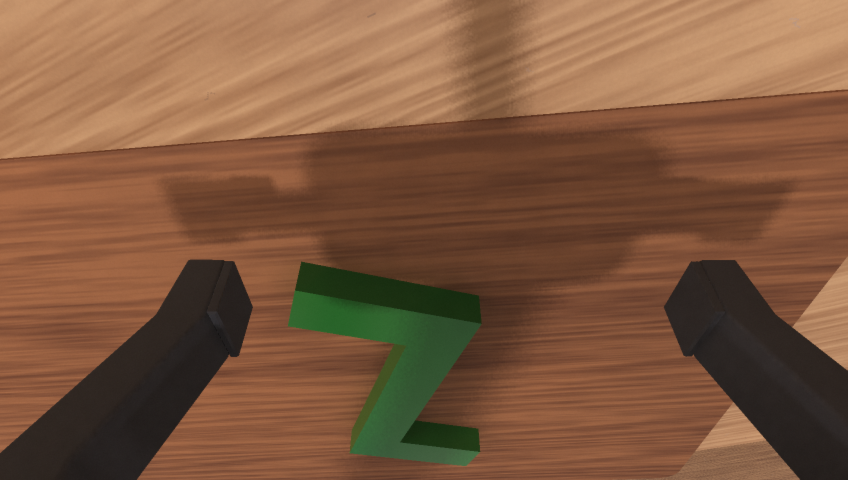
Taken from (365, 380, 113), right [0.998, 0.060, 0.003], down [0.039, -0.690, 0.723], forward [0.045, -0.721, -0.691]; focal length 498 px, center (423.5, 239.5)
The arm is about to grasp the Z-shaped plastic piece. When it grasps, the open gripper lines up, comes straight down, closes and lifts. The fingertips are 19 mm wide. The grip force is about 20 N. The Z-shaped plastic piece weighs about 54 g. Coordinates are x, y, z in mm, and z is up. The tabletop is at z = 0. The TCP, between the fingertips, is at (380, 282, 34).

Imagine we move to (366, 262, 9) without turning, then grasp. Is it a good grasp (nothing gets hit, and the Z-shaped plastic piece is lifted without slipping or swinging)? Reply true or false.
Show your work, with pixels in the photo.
Open fingertips: (232, 258) and (578, 258)
Their height above the table: 9 mm
Way in: clear.
Between the pads: nothing. They close 2 mm to the side of it.
Answer: false

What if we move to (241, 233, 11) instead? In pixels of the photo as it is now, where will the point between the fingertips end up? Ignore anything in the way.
(38, 307)
